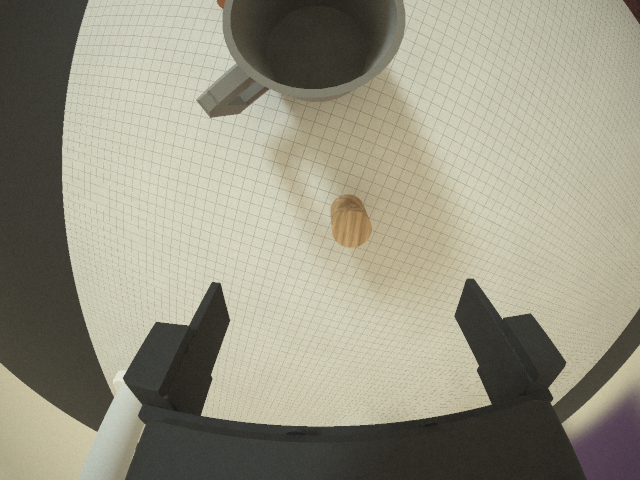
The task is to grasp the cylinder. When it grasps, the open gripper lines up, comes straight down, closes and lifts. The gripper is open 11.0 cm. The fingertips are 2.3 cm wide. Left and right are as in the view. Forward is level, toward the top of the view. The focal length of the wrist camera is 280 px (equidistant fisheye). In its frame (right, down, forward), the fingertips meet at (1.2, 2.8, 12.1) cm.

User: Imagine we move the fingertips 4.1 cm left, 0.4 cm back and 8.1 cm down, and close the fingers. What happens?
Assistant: A finger hits the cylinder on the way in.

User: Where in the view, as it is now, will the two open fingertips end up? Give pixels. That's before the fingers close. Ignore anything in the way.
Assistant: (207, 234) and (358, 232)

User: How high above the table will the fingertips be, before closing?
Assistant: 2.1 cm

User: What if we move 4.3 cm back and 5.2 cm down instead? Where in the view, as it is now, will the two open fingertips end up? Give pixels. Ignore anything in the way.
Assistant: (258, 301) and (415, 299)

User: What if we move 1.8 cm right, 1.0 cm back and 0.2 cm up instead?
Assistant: (264, 323) and (484, 314)

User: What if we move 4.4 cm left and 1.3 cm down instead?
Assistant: (159, 281) and (367, 285)

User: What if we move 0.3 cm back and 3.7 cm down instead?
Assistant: (245, 265) and (433, 263)
